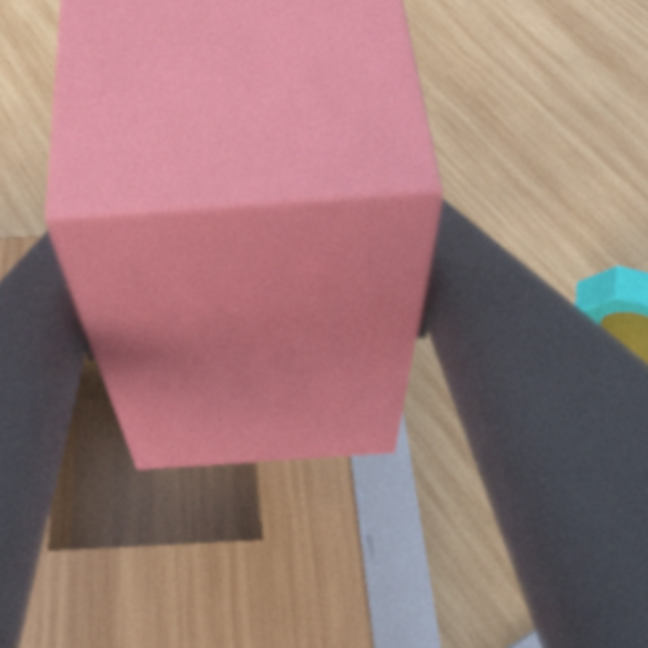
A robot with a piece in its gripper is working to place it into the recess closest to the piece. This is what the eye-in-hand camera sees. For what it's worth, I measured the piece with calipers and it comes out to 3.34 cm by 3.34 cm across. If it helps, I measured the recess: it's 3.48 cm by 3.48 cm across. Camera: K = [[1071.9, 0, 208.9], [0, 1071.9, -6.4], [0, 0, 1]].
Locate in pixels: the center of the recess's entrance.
[155, 435]
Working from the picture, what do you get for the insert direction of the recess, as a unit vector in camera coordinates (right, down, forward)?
[0.03, 0.67, 0.74]
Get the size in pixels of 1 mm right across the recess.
5.8
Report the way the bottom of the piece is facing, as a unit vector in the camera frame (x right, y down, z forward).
[0.07, 0.66, 0.75]
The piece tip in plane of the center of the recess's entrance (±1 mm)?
no
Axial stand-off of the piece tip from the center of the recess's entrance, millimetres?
44 mm
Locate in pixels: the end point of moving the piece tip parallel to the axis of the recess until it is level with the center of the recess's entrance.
[256, 449]
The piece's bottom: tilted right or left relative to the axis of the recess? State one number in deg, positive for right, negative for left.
+2.2
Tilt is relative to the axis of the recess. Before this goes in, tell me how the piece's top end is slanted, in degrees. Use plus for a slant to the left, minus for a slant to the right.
+2.2°
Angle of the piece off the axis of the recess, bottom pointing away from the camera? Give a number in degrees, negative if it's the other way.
+0.9
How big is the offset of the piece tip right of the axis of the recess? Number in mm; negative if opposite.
+17
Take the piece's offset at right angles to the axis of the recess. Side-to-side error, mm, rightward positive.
17 mm
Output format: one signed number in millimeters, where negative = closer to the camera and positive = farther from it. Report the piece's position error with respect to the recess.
-4
